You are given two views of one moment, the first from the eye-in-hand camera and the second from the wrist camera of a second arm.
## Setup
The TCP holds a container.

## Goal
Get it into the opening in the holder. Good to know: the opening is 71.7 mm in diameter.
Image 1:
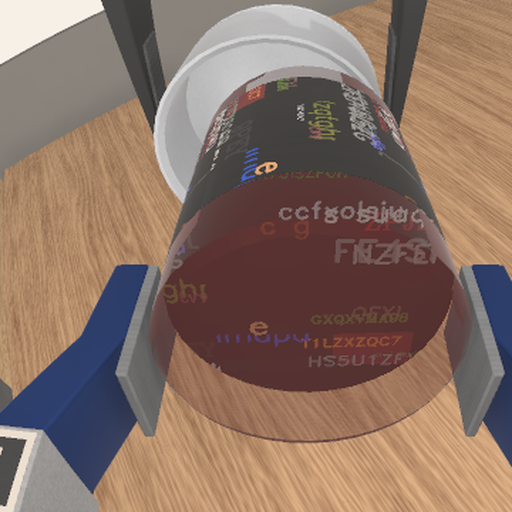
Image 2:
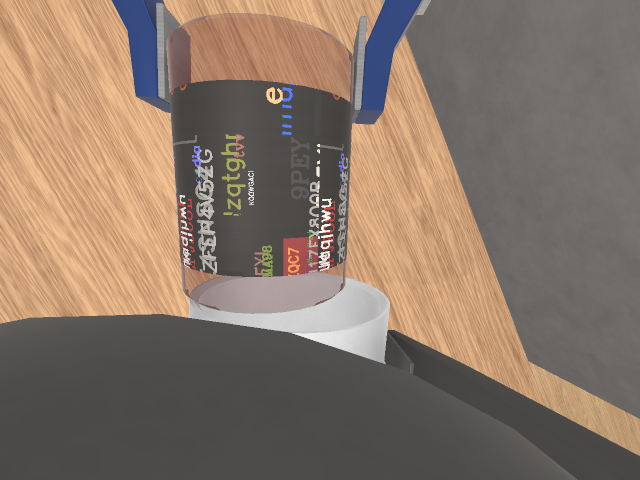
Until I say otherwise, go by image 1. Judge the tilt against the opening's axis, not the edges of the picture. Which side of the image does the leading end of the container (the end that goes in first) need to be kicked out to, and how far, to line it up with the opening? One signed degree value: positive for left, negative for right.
-2°
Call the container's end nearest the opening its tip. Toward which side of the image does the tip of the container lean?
Left
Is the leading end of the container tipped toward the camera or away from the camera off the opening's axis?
Away
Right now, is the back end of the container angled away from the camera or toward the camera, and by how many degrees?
Toward the camera, 3 degrees
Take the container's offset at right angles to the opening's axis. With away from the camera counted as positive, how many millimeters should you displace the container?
-1.2 mm
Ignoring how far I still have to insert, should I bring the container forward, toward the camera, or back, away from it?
I should bring it forward.
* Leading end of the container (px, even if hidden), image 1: (303, 158)
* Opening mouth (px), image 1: (270, 148)
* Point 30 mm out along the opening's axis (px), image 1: (261, 200)
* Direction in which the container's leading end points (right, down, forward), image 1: [-0.03, -0.66, 0.75]
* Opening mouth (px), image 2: (293, 292)
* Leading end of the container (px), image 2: (267, 283)
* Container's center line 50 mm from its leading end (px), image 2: (266, 159)
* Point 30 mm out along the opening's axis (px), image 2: (297, 218)
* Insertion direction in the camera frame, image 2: [-0.07, 0.99, 0.14]
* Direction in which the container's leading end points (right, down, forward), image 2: [-0.03, 0.98, 0.19]
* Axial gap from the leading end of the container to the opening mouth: 2.2 mm
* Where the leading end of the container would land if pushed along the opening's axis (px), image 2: (267, 288)
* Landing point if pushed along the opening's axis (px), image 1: (303, 155)
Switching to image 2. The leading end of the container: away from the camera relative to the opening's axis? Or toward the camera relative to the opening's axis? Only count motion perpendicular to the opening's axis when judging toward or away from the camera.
Away
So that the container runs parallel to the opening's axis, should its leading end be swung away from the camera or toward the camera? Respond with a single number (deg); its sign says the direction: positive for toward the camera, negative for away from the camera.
3
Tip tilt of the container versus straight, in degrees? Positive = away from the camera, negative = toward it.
+3°
